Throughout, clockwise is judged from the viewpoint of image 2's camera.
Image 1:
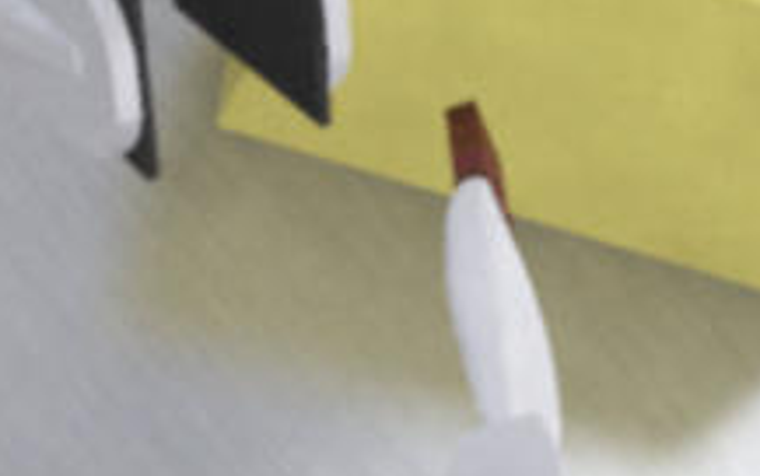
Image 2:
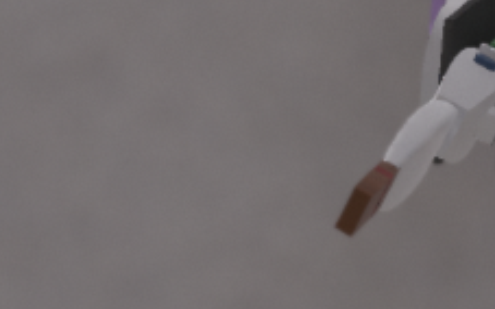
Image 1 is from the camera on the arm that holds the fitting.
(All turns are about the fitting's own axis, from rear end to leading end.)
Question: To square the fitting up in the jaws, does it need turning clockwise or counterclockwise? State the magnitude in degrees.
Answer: Counterclockwise, 23°
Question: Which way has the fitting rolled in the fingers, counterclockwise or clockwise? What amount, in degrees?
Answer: Clockwise, 23°
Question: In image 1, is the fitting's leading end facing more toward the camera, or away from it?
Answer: Away
